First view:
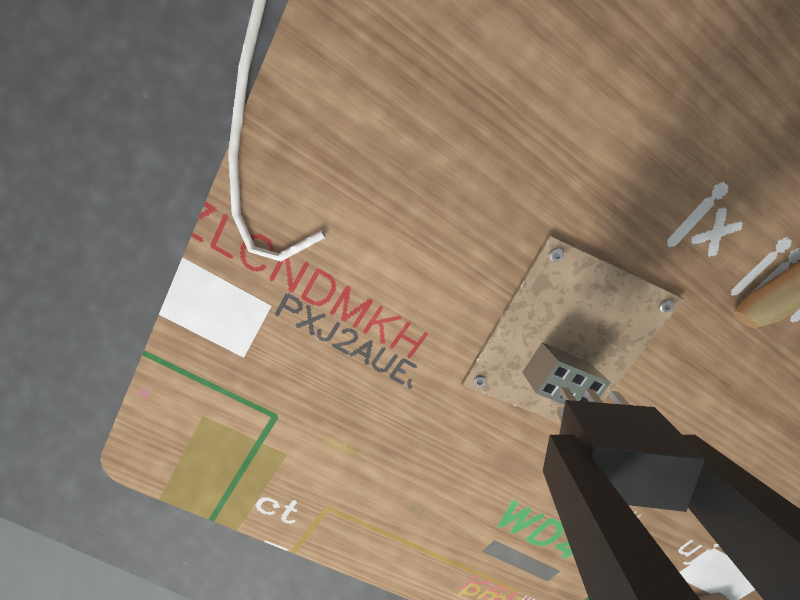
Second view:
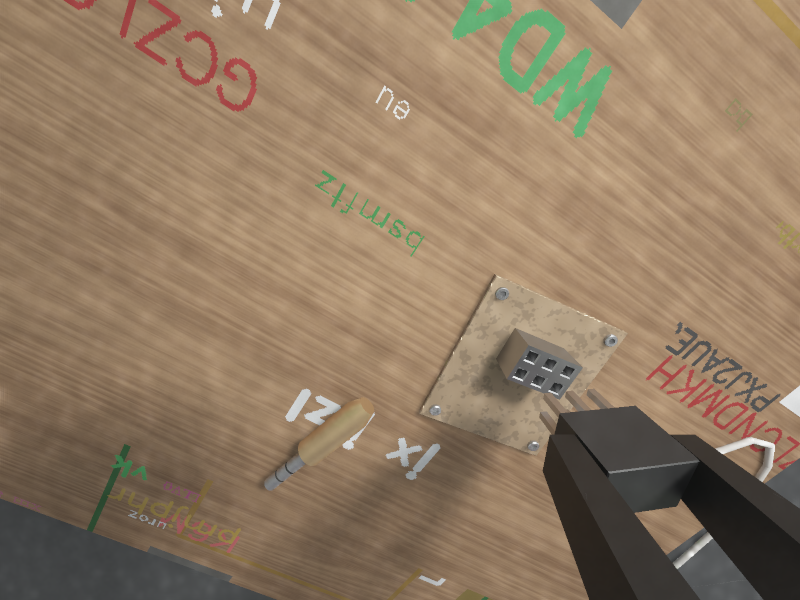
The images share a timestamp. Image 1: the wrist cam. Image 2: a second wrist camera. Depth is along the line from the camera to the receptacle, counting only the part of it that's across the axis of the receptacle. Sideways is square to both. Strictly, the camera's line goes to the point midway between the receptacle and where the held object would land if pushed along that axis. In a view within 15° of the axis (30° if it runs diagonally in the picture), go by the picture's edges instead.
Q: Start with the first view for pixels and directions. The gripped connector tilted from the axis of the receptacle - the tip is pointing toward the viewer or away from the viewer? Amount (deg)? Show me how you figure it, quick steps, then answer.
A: If it were straight, the gripped connector would be seen about 46° from end-on
It's seen about 39° from end-on
Its rear end leans 46 - 39 = 7° toward the viewer, so its tip points away from the viewer
So: 7 degrees away
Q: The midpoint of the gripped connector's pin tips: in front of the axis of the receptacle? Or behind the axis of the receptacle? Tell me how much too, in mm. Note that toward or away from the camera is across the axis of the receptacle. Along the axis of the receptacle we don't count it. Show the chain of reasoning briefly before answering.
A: The first view: tip at (586, 402), receptacle at (573, 388)
The second view: tip at (566, 403), receptacle at (544, 373)
Let g be the gap along the axis, d the offset away from the first view's camera, and s the offset to the right in the first view
s ≈ 0.4 mm
In the first view it looks 5.9 mm out along the axis: 0.69 g + 0.72 d = 5.9
In the second view it looks 11.7 mm out along the axis: 0.64 g - 0.77 d + 0.04 s = 11.7
Solving: g = 13.1 mm, d = -4.3 mm
So: 4.3 mm in front
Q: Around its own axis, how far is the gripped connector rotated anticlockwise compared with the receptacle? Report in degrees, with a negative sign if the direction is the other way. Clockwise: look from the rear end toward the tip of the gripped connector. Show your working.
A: Across its tip, its midline runs from (558, 400) to (615, 404)
Matched to the receptacle, that would run from (562, 391) to (610, 413)
So it's rolled about 24° anticlockwise
So: 24
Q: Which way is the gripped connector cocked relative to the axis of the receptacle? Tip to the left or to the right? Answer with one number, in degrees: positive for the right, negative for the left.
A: 4
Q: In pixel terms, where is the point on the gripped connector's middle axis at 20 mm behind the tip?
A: (615, 443)
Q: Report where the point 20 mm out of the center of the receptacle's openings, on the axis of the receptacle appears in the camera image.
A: (603, 424)
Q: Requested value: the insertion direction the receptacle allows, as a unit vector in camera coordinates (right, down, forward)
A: [0.00, -0.34, 0.94]
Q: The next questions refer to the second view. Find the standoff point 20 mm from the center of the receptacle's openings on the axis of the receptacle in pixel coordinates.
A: (570, 407)
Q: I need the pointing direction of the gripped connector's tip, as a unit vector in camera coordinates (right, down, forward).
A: [-0.14, -0.38, 0.91]
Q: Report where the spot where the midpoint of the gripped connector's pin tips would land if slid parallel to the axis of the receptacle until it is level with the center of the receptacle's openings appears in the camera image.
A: (549, 381)
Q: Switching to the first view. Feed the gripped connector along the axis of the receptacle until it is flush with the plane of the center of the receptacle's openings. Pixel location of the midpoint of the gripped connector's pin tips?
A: (568, 380)
